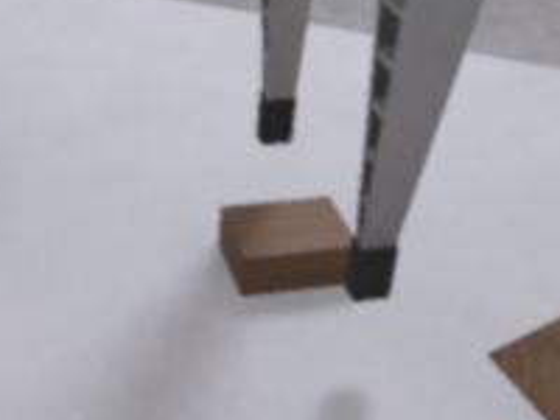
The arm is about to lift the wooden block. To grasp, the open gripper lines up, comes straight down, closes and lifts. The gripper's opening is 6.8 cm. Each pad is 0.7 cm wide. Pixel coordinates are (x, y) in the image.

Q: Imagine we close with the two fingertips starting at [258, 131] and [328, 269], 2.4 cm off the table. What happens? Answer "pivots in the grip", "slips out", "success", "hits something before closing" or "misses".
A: misses
